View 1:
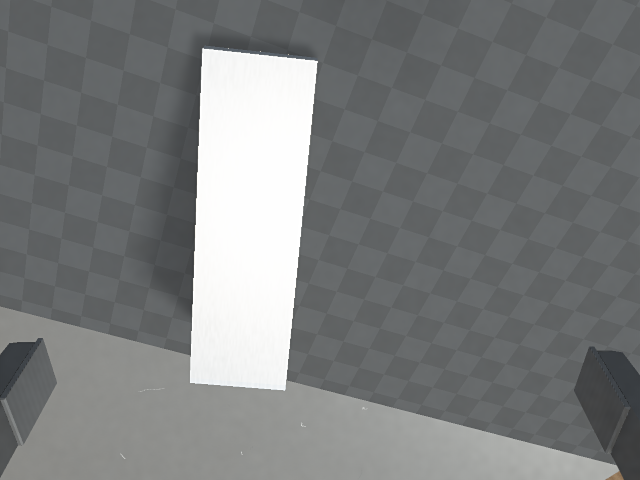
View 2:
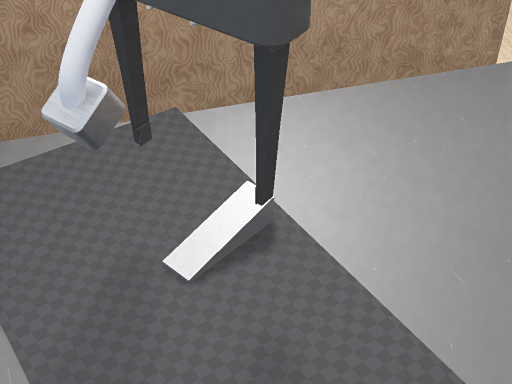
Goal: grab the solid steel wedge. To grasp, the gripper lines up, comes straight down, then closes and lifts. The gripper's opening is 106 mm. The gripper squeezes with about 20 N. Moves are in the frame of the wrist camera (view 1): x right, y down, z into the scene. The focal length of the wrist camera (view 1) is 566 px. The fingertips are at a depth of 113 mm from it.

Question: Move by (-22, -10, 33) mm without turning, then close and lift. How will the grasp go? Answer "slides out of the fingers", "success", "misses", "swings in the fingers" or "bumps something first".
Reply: misses
